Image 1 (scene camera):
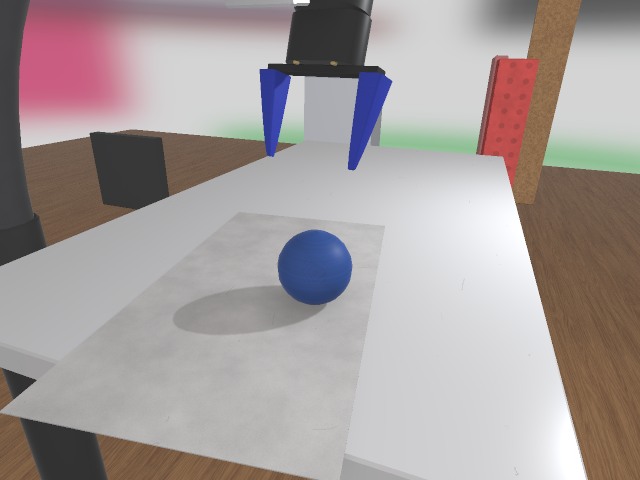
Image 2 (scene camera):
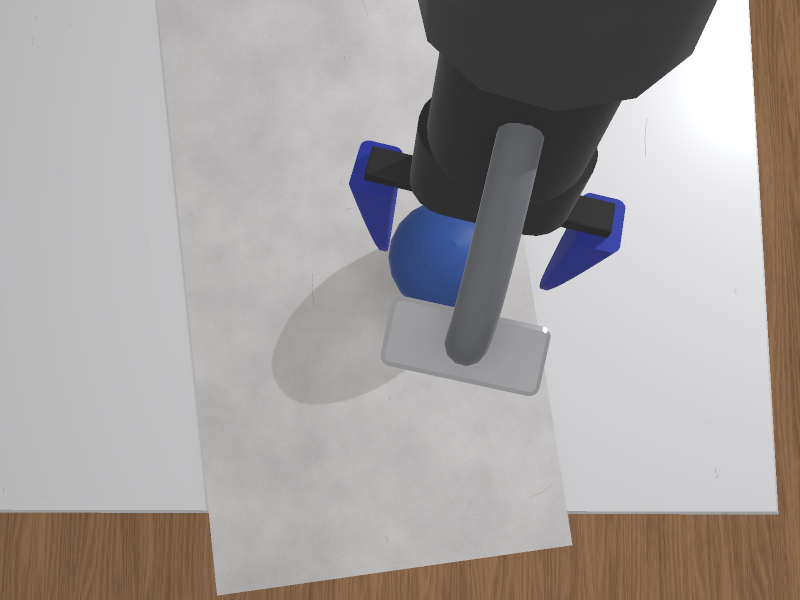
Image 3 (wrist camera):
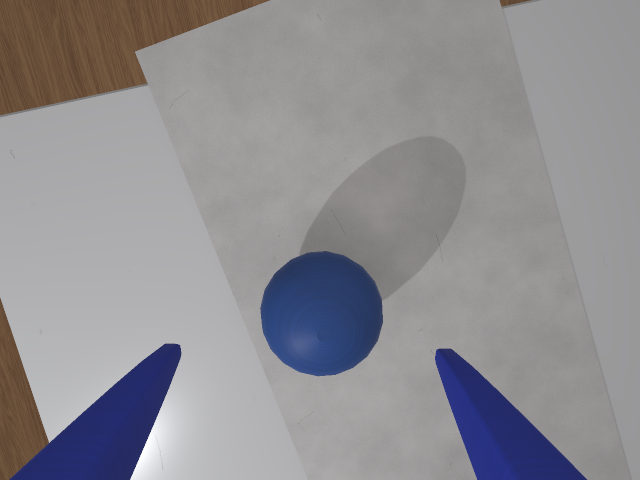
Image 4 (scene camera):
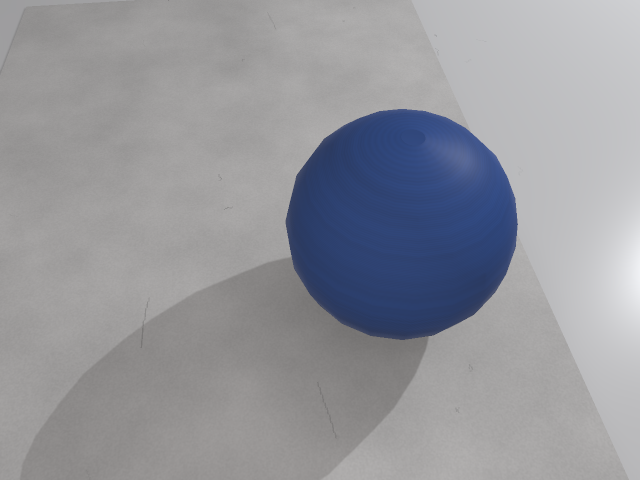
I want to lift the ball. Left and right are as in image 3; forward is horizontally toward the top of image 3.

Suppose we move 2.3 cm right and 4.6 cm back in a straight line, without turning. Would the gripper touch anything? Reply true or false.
false
